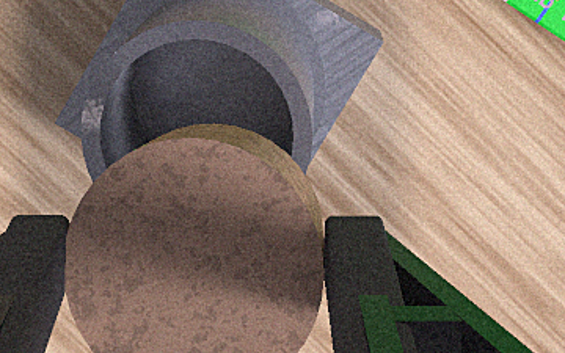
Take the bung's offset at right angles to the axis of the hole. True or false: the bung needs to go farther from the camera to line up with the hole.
False

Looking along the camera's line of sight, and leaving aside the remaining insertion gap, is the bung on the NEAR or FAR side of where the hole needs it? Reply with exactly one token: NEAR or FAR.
FAR

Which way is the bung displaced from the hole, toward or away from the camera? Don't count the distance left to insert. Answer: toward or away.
away

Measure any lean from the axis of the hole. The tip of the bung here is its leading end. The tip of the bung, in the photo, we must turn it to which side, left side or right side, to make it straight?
left

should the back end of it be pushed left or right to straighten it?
right

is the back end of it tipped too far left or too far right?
left

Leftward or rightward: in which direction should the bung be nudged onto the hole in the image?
Leftward

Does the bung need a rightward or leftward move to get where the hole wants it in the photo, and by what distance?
Leftward, 7.3 mm

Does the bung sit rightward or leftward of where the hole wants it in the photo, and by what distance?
Rightward, 7.3 mm

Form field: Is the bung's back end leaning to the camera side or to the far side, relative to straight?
The back end leans 4° to the camera side.

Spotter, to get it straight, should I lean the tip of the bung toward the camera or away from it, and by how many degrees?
Toward the camera, 4°
